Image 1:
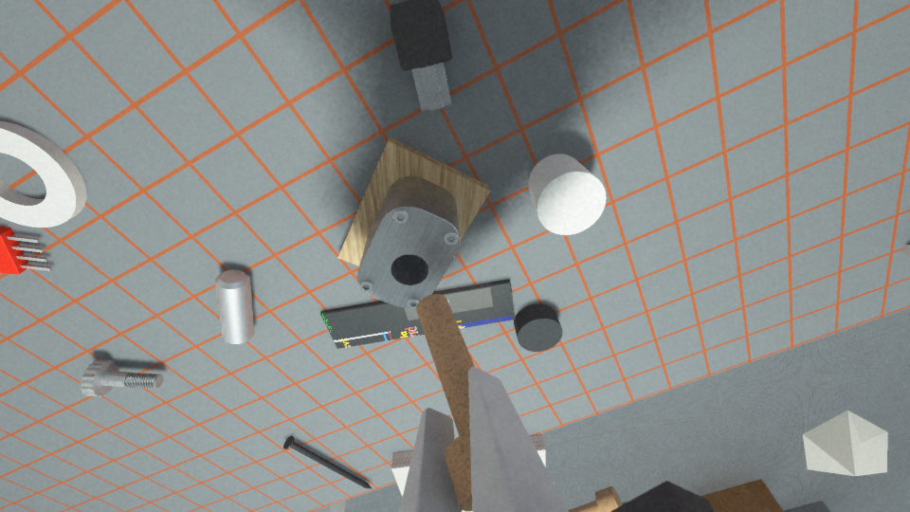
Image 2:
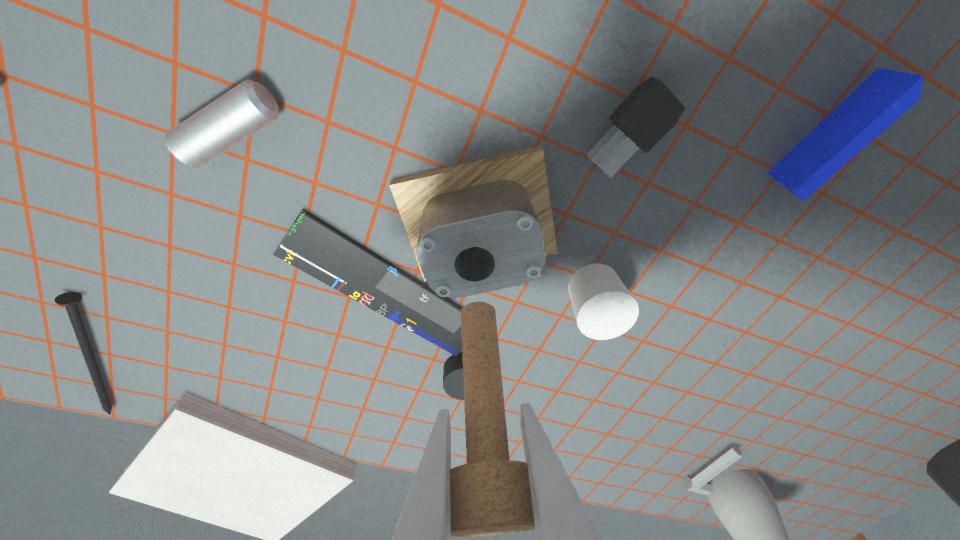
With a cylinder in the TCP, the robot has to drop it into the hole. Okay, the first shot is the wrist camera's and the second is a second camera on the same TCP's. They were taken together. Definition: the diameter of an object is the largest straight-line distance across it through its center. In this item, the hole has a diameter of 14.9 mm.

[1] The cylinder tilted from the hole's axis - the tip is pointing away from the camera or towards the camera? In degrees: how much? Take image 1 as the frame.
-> Towards, 11 degrees
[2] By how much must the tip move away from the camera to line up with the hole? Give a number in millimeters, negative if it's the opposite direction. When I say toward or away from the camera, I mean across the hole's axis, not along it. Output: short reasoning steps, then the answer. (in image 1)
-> Image 1: tip at [431, 303], hole at [409, 270]
Image 2: tip at [477, 309], hole at [474, 264]
Let g be the gap along the axis, d the offset away from image 1's camera, and s the offset to the right in image 1
s ≈ 8.8 mm
In image 1 it looks 11.9 mm out along the axis: 0.57 g + 0.82 d - 0.04 s = 11.9
In image 2 it looks 0.0 mm across the axis (right is positive): -0.84 d + 0.54 s = 0.0
Solving: g = 13.4 mm, d = 5.7 mm
Answer: -5.7
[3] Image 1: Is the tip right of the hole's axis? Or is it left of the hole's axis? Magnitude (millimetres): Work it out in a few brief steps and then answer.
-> Tip at [431, 303], hole at [409, 270]
Gap along the axis ≈ 13.5 mm
Pushed straight in, it lands at [431, 282]
Its miss has a component of 22.0 px right
Scale that way ≈ 2.5 px/mm
Offset = 22.0 / 2.5 = 8.8 mm
Answer: Right, 8.8 mm
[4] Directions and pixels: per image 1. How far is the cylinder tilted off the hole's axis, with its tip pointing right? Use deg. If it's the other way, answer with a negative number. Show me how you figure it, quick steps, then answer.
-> Tip at [431, 303]
30 mm back along its center line: [456, 371]
If it were straight, that would be at [430, 363]
The difference has a component of 27.4 px right
At about 3.08 px/mm, that's 27.4 / 3.08 = 8.9 mm
Its tail end leans asin(8.9 / 30) = 17° that way, so its tip points left
Answer: -17
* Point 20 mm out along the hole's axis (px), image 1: [407, 302]
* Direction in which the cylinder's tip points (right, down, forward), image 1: [-0.34, -0.69, 0.64]
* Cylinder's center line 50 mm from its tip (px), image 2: [488, 458]
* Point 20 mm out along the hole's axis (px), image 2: [477, 296]
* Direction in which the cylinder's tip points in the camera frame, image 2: [-0.07, -0.81, 0.58]
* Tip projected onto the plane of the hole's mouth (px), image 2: [476, 287]
